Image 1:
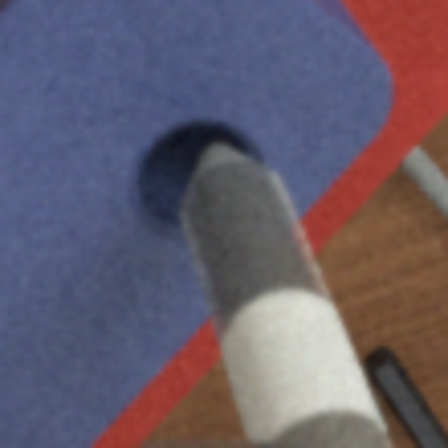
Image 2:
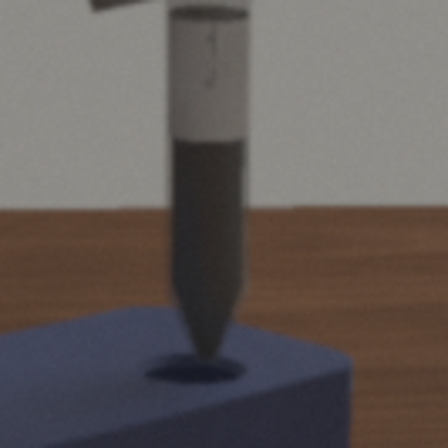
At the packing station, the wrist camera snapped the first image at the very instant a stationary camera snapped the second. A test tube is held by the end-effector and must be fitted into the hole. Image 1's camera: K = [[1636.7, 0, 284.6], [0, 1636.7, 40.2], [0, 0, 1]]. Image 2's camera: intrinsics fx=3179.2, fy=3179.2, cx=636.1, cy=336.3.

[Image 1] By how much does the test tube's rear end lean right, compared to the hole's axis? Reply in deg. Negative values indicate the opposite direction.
-2

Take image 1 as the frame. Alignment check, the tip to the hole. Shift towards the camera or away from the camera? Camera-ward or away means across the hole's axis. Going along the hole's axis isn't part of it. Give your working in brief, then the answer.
Image 1: tip at [215, 155], hole at [197, 182]
Image 2: tip at [207, 361], hole at [191, 368]
Let g be the gap along the axis, d the offset away from image 1's camera, and s the offset to the right in image 1
s ≈ 3.0 mm
In image 1 it looks -2.0 mm out along the axis: 0.54 g + 0.84 d - 0.01 s = -2.0
In image 2 it looks 1.1 mm out along the axis: 0.96 g - 0.25 d + 0.09 s = 1.1
Solving: g = 0.2 mm, d = -2.5 mm
=> Away

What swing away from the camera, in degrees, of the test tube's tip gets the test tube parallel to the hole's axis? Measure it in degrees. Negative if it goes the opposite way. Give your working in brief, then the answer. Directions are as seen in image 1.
If it were straight, the test tube would be seen about 32° from end-on
It's seen about 34° from end-on
Its rear end leans 34 - 32 = 2° away from the camera, so its tip points towards the camera
=> 2
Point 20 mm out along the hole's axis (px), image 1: [238, 280]
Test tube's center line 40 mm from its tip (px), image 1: [299, 388]
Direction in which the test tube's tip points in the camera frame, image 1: [-0.22, -0.46, 0.86]
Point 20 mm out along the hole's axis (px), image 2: [196, 229]
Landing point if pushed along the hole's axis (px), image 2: [207, 362]
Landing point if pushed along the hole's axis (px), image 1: [215, 154]

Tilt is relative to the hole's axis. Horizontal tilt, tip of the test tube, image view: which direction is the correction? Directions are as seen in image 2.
Left

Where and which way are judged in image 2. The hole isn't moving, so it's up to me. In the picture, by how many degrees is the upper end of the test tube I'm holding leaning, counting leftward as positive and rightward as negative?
2°

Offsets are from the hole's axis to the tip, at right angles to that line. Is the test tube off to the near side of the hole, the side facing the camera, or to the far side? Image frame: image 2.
far
